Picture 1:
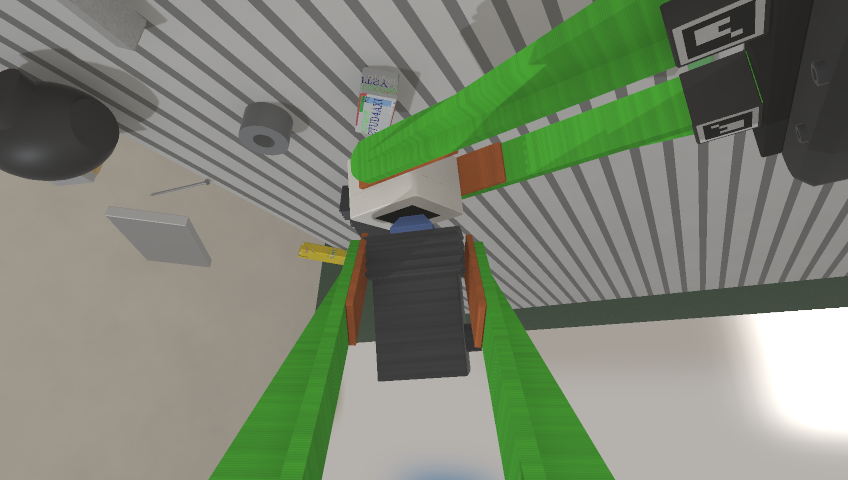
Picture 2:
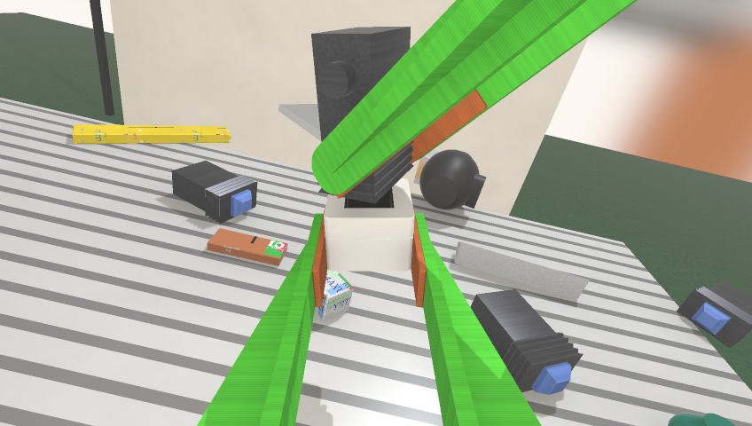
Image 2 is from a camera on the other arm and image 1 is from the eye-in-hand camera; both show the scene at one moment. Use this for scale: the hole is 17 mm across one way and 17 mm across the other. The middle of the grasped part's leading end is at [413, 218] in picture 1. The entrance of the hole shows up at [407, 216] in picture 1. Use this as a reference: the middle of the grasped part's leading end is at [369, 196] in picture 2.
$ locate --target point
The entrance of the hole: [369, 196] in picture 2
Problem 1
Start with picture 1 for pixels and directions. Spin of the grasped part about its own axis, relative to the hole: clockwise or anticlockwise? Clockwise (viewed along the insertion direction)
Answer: clockwise
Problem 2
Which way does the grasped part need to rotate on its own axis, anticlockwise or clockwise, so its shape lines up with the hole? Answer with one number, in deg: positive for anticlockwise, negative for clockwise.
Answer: +26
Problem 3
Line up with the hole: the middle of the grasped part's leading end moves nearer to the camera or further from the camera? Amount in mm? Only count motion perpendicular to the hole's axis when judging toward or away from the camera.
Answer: further, 1.9 mm
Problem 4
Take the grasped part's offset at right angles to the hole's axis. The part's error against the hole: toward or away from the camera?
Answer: Toward
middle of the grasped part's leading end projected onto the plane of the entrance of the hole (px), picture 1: [413, 214]
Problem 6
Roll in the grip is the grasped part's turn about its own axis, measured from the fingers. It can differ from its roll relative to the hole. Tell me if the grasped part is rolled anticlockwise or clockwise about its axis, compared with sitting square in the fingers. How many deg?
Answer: anticlockwise, 10°
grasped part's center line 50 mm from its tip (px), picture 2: [364, 53]
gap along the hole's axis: 1.6 mm
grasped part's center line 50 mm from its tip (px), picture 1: [424, 356]
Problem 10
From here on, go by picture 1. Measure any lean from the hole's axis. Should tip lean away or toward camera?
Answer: away
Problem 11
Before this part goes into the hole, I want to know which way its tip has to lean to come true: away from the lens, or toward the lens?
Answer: Away from the lens
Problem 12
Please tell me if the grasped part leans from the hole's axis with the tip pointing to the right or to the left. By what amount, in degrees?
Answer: right, 1°
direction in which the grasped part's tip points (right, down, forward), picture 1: [-0.08, -0.97, 0.22]
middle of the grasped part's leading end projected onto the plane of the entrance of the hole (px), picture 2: [369, 199]
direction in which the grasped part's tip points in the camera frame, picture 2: [0.03, 0.88, 0.47]
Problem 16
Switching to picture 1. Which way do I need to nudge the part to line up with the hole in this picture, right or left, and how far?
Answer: Left, 2.1 mm
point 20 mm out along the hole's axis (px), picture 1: [412, 268]
